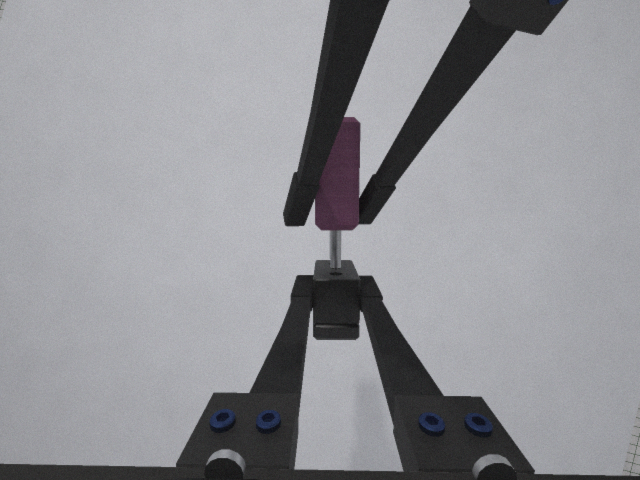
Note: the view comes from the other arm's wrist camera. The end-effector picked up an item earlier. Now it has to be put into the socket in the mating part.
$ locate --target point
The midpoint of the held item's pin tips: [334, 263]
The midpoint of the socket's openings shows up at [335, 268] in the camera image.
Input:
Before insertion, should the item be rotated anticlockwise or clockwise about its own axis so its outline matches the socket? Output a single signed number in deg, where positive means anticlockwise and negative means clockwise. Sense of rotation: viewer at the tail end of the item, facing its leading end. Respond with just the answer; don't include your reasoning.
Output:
0
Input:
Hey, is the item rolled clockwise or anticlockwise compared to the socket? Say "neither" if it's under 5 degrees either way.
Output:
neither
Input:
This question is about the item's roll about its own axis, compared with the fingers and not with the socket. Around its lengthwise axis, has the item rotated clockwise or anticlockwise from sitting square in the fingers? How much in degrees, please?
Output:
Clockwise, 19 degrees
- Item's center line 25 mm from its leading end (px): [335, 205]
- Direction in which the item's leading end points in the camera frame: [0.00, 0.99, 0.13]
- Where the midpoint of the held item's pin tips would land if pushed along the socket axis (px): [334, 268]
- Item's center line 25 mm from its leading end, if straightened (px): [335, 205]
